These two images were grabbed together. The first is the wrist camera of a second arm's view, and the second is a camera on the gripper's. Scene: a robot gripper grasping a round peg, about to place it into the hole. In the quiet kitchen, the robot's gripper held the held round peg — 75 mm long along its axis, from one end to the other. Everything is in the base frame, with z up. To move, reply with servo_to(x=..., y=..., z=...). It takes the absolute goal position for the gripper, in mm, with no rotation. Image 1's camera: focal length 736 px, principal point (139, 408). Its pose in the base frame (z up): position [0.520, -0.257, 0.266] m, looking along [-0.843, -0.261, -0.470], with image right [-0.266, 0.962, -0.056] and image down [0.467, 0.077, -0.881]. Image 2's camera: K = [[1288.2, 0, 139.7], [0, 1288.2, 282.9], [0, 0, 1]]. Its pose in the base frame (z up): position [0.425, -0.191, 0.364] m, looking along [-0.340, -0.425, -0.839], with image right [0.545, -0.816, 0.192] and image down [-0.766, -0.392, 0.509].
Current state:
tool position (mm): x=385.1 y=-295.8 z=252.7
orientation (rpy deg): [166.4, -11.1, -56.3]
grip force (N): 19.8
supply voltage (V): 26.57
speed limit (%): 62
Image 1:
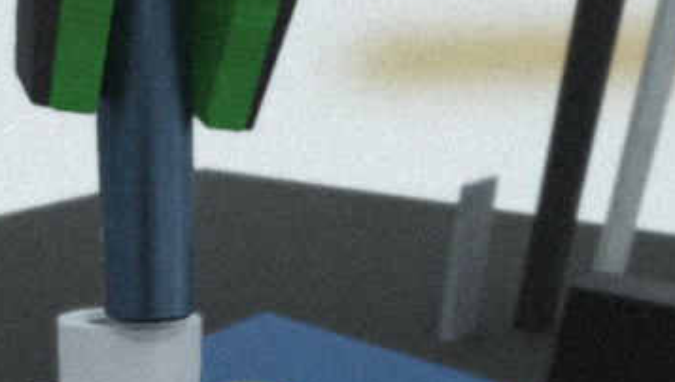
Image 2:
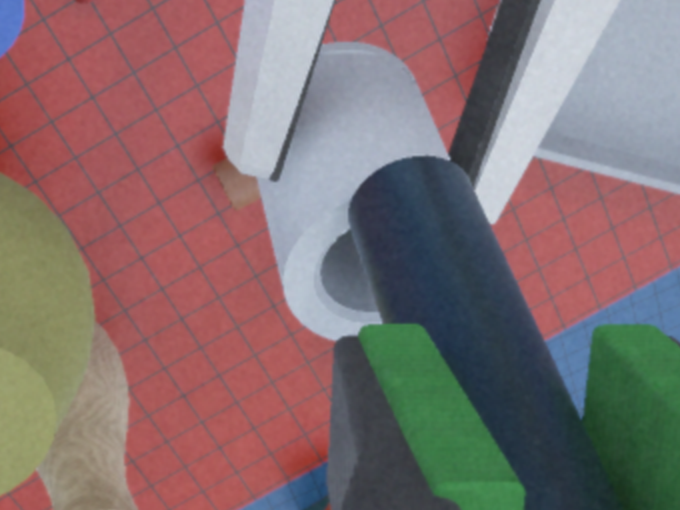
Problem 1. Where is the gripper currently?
x=385.1 y=-295.8 z=252.7

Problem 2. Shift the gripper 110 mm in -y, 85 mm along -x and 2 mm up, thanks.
servo_to(x=300.1, y=-405.8, z=254.7)

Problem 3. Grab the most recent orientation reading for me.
[166.4, -11.1, -56.3]
